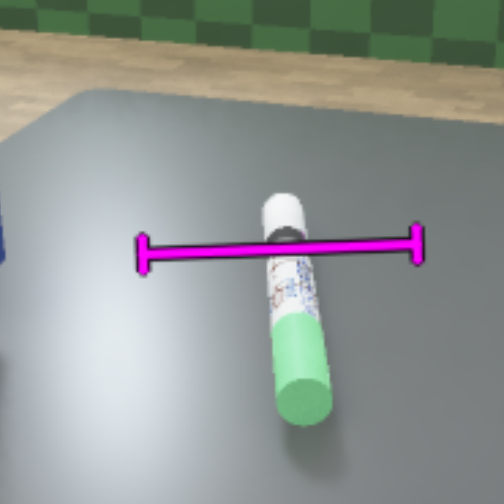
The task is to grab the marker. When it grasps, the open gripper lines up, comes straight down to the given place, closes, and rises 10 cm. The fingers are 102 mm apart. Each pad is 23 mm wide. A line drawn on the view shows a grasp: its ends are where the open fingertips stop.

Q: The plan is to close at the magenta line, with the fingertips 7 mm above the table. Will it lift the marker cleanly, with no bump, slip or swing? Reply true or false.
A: true
